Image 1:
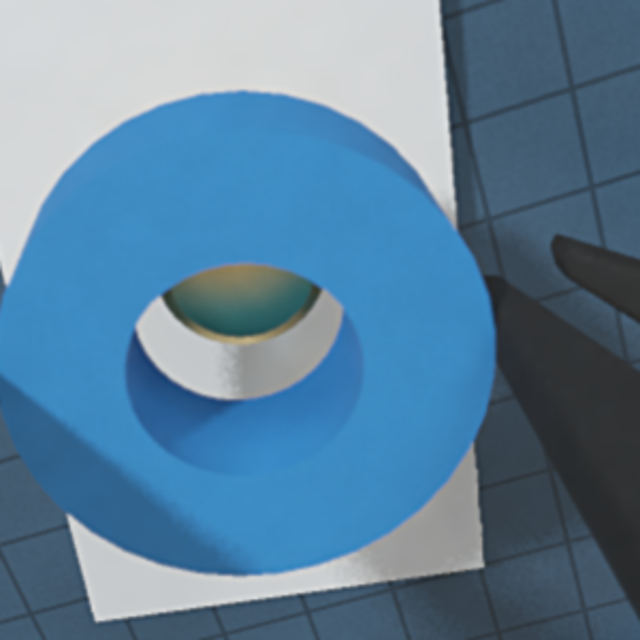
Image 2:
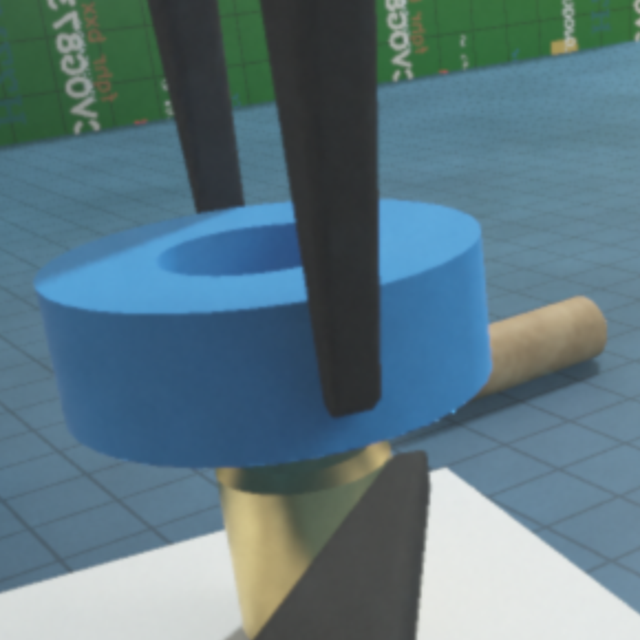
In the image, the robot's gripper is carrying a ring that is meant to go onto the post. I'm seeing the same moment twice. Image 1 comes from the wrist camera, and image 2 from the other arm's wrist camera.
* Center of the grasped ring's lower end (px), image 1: (238, 307)
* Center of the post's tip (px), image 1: (241, 272)
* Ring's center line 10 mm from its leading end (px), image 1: (241, 342)
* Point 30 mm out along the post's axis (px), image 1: (253, 380)
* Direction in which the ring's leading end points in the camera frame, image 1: [0.00, -0.40, 0.92]
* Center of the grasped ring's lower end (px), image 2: (282, 382)
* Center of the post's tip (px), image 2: (301, 443)
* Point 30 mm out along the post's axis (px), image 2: (267, 219)
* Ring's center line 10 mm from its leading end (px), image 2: (271, 308)
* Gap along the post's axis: 8.6 mm
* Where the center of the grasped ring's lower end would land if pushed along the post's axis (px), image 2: (291, 443)
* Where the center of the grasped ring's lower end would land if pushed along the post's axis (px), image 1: (235, 280)

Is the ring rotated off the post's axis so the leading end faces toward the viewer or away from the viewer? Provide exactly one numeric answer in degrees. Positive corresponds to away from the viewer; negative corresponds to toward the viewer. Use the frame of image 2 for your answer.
0

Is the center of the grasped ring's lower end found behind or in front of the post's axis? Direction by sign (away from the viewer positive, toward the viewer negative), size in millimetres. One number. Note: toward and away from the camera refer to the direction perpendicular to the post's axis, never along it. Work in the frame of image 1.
1.1

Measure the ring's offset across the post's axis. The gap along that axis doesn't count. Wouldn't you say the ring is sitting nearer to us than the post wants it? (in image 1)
No
